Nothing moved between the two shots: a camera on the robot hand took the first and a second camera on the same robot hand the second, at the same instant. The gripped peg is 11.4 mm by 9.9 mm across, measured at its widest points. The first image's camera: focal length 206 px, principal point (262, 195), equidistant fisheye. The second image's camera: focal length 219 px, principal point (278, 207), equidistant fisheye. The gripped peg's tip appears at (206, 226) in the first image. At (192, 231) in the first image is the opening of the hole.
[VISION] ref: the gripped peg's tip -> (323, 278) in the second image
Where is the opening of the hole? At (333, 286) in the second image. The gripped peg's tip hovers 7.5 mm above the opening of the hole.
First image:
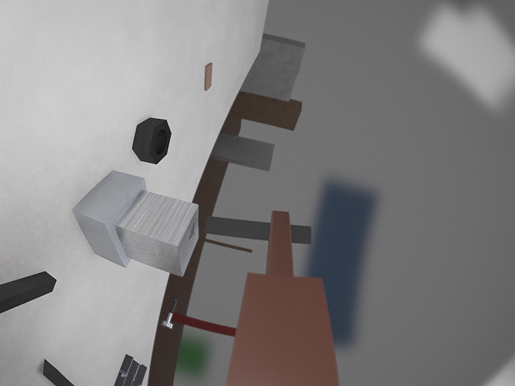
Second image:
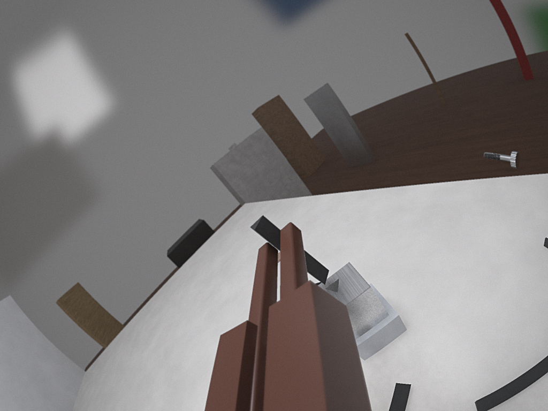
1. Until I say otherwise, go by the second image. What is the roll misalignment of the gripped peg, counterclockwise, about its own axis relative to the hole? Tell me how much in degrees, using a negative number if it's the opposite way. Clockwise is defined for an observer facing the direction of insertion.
-13
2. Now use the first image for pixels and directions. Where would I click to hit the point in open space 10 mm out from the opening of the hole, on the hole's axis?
(208, 236)
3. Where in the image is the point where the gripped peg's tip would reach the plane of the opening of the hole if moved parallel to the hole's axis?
(195, 223)
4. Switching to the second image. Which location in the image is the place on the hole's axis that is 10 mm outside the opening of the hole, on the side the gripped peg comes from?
(326, 277)
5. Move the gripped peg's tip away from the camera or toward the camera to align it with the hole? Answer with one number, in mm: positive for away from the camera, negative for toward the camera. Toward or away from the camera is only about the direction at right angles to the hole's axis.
-5
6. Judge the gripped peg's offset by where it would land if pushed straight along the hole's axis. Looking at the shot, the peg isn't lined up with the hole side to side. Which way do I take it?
Right
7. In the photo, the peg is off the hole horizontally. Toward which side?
The left side
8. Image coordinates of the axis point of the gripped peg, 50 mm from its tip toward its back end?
(269, 235)
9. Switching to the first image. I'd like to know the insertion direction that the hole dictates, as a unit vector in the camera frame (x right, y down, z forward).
[-0.97, -0.23, -0.05]
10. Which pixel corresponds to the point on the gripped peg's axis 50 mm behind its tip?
(292, 236)
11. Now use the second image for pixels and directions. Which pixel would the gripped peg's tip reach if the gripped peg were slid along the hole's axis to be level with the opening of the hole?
(328, 284)
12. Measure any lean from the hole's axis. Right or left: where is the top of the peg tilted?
left
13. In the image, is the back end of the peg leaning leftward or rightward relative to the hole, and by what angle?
Leftward, 9°
